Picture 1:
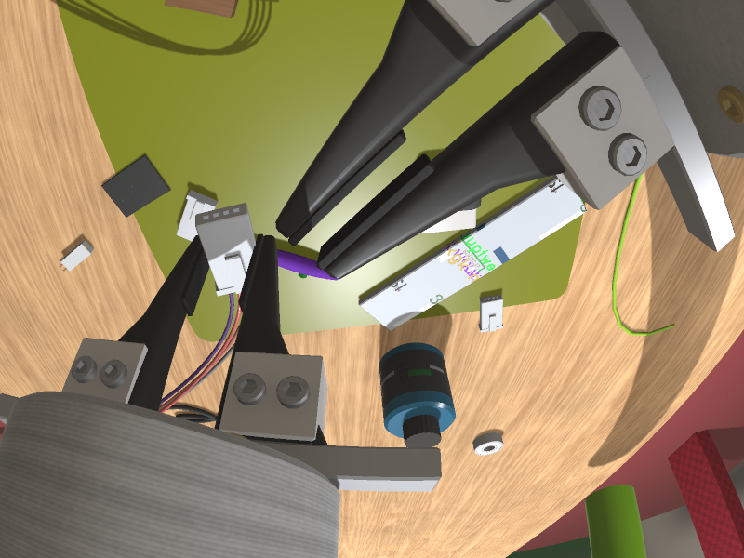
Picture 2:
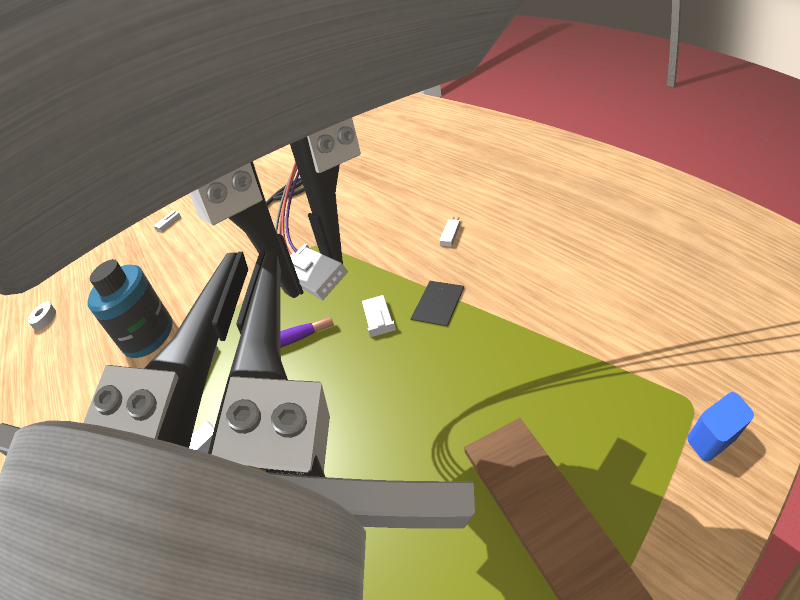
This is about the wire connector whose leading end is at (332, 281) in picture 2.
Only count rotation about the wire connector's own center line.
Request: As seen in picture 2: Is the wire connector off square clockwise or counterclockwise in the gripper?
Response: Counterclockwise
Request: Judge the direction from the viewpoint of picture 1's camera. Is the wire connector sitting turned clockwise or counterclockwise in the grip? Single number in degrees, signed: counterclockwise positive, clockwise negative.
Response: 20
